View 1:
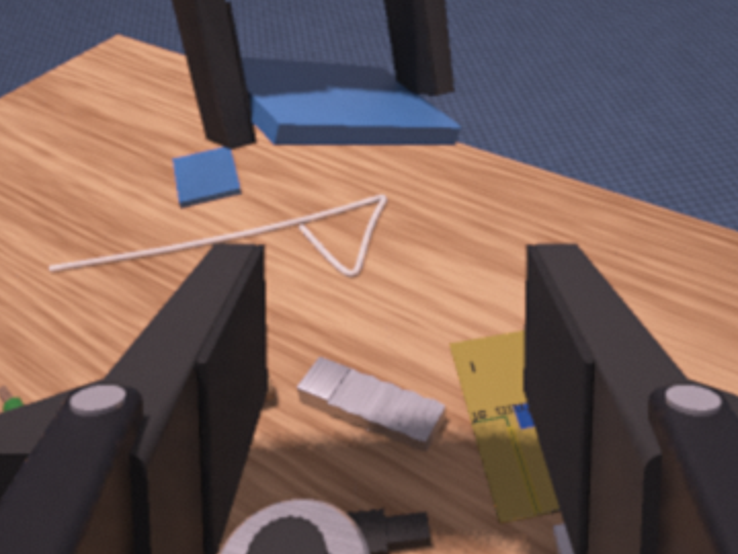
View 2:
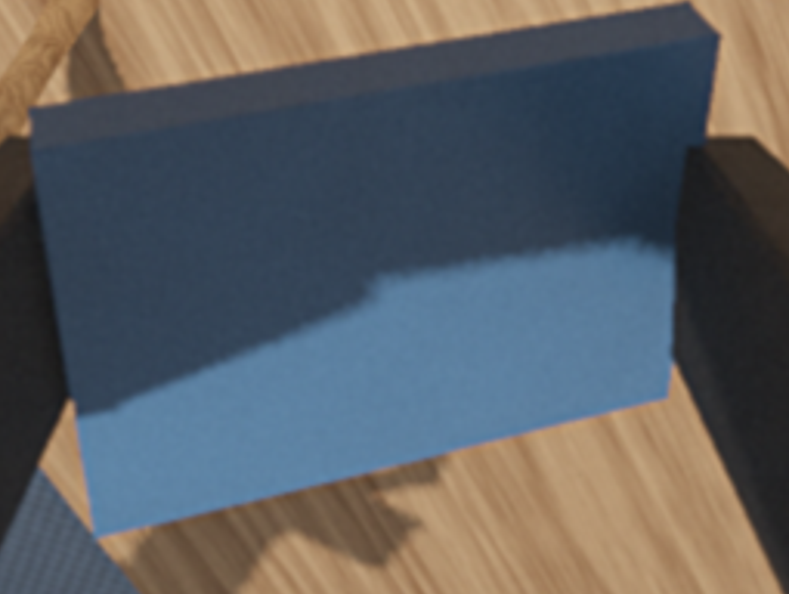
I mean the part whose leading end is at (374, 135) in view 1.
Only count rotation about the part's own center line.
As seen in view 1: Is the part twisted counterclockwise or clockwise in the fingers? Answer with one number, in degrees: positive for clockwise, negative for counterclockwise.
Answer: +16
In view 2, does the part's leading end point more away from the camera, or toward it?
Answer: Away
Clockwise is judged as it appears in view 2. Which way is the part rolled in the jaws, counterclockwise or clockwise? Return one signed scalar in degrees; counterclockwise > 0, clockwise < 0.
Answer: +16
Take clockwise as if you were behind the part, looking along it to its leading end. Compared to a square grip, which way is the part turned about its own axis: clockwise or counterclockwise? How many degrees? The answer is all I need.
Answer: 16 degrees counterclockwise
